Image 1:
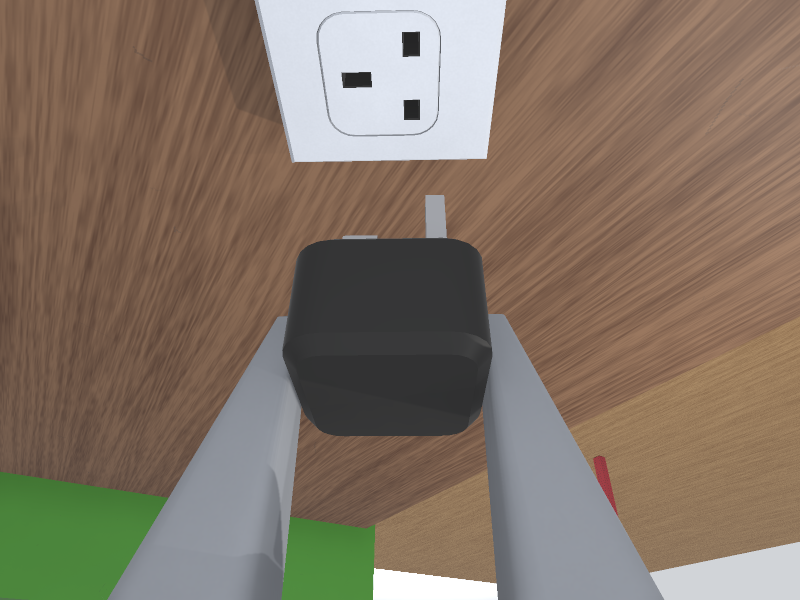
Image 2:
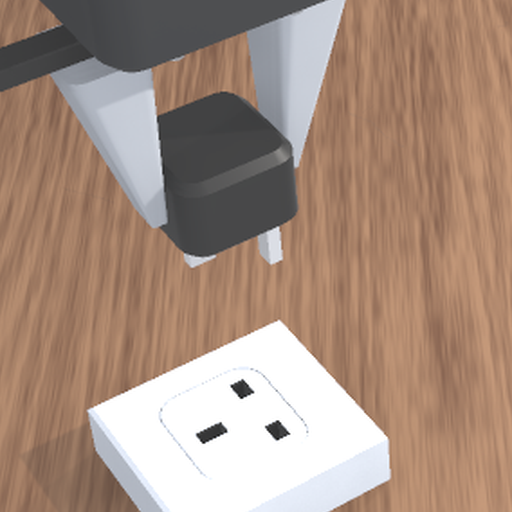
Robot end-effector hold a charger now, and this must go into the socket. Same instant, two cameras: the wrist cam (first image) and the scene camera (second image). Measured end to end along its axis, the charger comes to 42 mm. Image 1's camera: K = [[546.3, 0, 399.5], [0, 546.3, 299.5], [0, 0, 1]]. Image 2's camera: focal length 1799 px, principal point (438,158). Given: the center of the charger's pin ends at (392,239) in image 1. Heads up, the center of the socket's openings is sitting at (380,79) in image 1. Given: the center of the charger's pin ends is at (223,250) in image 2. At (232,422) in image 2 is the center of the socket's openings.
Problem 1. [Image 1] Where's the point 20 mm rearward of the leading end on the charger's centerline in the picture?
(391,308)

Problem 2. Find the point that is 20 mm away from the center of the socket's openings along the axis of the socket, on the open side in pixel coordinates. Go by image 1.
(379,118)

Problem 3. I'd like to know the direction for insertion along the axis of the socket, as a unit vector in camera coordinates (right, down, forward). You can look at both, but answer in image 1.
[0.01, -0.80, 0.60]

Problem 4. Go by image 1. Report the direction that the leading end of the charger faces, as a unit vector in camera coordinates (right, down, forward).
[0.01, -0.80, 0.60]

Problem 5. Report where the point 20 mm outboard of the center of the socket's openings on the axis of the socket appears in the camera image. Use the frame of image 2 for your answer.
(226,376)

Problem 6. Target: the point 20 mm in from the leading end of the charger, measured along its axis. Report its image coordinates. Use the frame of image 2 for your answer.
(216,196)

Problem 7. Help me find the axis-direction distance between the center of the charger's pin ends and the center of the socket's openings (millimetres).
68.4 mm

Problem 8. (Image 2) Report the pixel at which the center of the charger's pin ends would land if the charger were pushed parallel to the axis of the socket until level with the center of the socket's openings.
(245,415)

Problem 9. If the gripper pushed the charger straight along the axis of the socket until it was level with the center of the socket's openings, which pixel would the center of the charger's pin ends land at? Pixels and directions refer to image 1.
(395,77)

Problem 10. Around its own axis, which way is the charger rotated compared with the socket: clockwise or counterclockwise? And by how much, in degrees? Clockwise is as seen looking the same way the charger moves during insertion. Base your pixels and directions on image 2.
0°

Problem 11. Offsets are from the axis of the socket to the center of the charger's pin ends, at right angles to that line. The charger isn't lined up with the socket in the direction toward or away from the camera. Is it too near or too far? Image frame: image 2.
Too far

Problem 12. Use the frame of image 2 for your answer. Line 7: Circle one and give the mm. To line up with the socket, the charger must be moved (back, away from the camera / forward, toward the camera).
Forward, toward the camera, 2.4 mm

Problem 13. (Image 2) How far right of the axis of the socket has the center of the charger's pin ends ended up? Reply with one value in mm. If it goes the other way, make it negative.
+4.0
